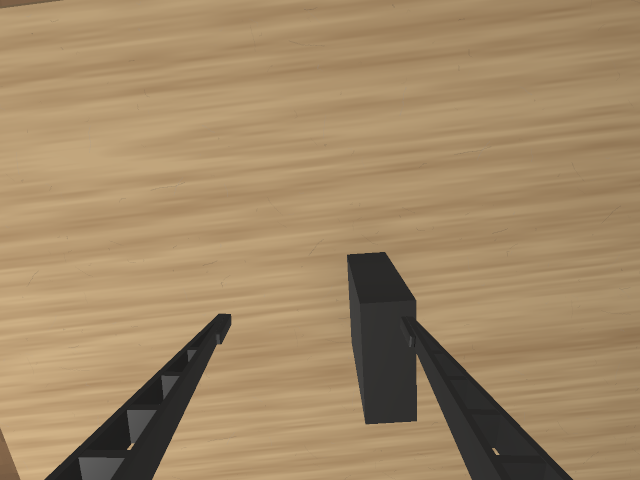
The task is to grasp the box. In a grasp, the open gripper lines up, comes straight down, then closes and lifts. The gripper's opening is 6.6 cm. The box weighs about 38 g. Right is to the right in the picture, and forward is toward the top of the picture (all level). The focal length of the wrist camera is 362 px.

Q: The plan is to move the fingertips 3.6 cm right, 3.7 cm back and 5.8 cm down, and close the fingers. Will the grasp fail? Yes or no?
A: No

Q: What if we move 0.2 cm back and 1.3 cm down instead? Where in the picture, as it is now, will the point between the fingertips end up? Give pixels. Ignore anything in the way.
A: (316, 310)

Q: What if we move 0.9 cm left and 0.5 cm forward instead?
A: (291, 307)

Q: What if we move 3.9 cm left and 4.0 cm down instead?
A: (239, 283)
